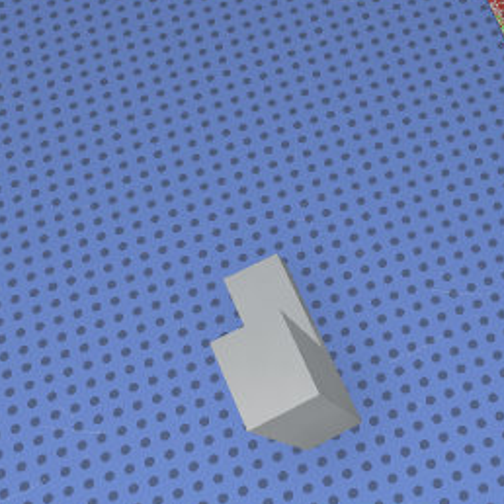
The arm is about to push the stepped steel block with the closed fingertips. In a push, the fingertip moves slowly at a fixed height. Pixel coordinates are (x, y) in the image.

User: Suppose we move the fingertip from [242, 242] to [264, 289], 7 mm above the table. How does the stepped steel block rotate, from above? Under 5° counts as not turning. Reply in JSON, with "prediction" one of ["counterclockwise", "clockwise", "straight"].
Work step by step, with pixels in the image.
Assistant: In the image, it goes mostly down.
The center of mass is at [290, 370]. Projected to the push's height, it's at [306, 380].
The push's line passes through the center of mass.
Pushing down, through the center of mass, slides it with almost no turn.
Answer: {"prediction": "straight"}
